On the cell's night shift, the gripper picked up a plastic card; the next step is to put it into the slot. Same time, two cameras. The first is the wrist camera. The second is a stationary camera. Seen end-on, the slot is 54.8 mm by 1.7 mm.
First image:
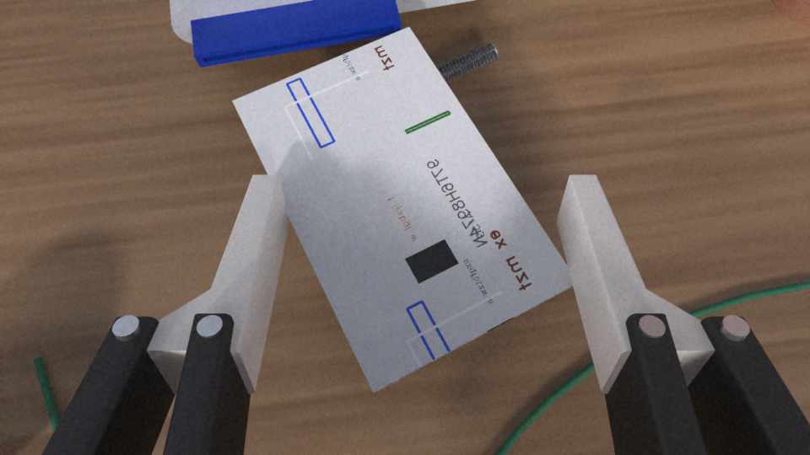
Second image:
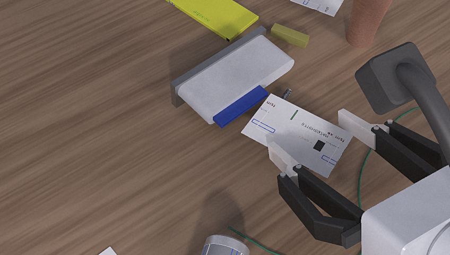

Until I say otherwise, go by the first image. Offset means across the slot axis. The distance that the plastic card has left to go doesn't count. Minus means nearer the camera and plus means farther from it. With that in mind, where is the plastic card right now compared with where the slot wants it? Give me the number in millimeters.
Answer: -0.9 mm
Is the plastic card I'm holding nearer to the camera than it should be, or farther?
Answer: It's nearer than it should be.
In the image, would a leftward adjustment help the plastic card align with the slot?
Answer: Yes
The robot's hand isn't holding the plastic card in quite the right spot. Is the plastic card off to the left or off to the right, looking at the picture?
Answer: It's off to the right.
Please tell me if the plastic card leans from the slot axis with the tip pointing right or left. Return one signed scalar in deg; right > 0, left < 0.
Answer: -16
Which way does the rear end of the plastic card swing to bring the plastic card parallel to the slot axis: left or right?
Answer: Left
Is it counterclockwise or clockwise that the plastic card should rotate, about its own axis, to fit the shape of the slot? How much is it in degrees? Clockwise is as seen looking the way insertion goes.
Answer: 0 degrees
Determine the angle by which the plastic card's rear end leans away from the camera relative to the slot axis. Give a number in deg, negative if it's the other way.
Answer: -1
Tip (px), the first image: (323, 63)
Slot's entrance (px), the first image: (300, 43)
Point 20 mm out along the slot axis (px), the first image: (310, 102)
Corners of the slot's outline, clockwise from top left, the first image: (204, 57), (392, 25), (392, 30), (206, 61)
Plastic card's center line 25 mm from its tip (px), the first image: (362, 131)
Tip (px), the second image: (256, 112)
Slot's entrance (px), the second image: (245, 110)
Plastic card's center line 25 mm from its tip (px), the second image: (279, 124)
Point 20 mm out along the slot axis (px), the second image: (260, 123)
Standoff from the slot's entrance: 8.6 mm
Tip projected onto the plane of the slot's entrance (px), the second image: (249, 106)
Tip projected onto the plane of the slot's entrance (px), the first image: (318, 38)
